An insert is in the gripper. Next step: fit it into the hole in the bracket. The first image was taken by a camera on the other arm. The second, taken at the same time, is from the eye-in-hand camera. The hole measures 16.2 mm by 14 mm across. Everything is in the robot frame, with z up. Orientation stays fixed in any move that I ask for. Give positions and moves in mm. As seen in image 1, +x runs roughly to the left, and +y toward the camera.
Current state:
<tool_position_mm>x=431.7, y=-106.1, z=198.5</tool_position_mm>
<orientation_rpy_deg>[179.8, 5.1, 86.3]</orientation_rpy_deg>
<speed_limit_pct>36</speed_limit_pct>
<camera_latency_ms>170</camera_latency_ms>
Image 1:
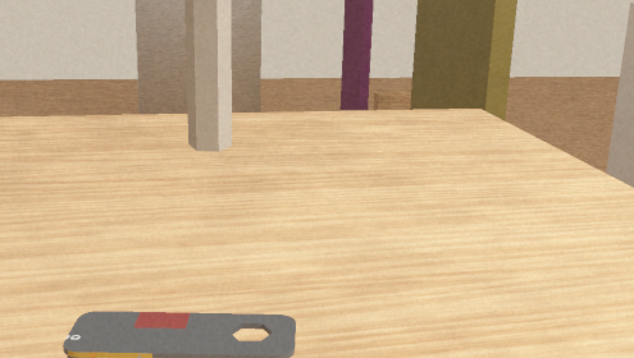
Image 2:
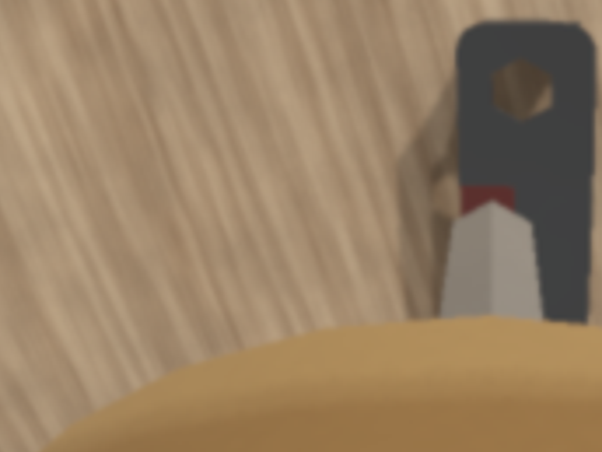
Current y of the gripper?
-106.1 mm

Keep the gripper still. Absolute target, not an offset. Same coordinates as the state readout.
x=431.7, y=-106.1, z=198.5

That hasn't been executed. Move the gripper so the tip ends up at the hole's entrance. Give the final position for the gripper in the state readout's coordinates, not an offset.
x=417.0, y=-104.9, z=126.7
